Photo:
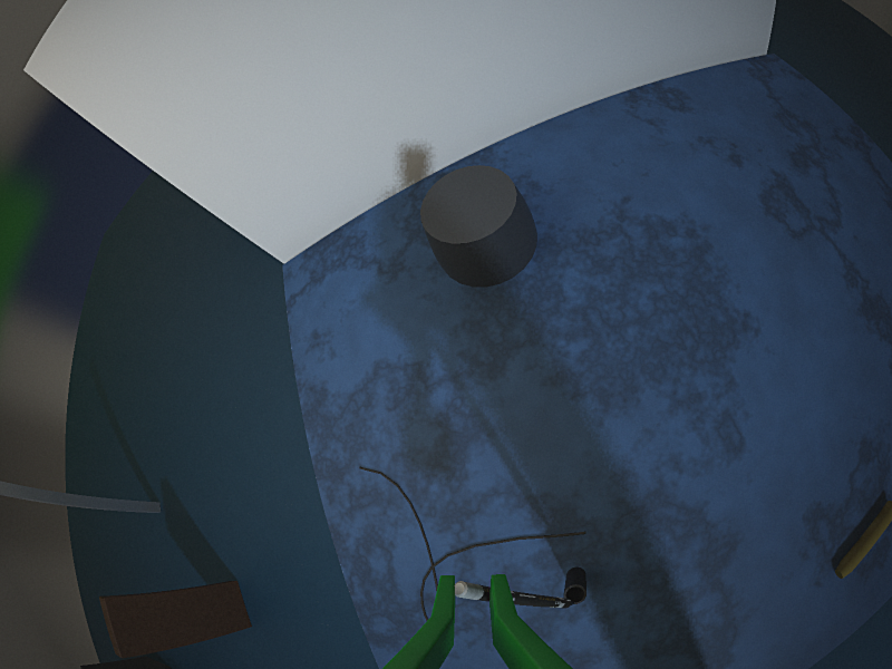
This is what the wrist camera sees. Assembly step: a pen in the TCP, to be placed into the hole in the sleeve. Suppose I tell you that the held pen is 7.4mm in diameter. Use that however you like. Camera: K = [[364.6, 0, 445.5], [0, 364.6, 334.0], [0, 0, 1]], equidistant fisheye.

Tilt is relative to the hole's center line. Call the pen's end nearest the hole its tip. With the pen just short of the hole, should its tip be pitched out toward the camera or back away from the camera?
Out toward the camera
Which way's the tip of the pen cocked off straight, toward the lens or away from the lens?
Away
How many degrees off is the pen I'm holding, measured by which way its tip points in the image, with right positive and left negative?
19°
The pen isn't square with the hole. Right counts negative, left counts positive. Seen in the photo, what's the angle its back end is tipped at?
19°
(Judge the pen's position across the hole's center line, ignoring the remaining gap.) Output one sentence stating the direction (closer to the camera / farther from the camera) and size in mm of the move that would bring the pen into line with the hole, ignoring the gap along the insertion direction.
Move it 4.1 mm closer to the camera.
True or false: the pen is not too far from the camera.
False
